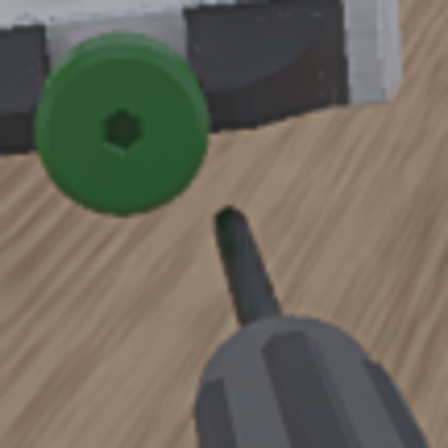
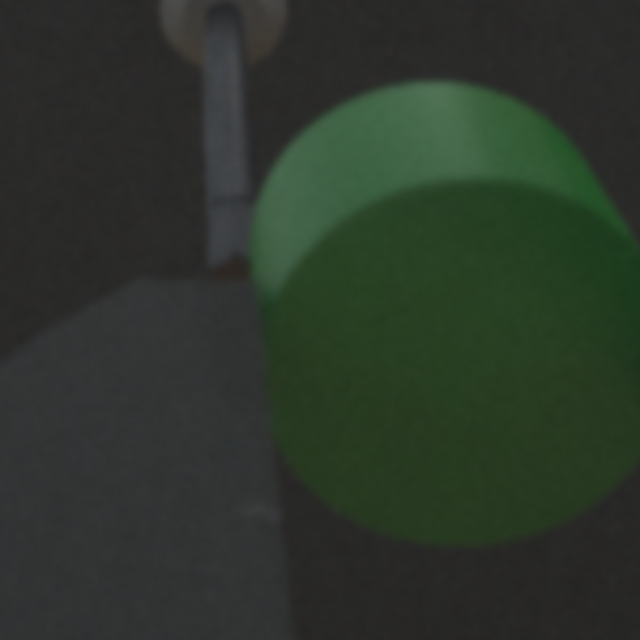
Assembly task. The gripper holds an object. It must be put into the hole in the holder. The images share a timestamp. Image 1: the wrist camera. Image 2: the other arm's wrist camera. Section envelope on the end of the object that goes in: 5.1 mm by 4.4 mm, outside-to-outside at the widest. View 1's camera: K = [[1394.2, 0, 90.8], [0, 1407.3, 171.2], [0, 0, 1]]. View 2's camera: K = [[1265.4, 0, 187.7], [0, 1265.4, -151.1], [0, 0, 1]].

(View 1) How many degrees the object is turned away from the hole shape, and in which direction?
7° clockwise
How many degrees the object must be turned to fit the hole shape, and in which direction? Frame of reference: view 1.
7° counterclockwise
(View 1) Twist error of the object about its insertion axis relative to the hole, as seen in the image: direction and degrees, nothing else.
clockwise 7°
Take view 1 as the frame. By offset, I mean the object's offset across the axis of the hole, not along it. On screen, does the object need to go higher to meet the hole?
Yes
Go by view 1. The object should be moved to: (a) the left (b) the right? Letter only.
a
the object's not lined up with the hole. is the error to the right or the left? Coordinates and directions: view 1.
to the right
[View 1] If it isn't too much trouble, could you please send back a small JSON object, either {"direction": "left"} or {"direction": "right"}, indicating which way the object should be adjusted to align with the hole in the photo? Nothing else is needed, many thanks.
{"direction": "left"}
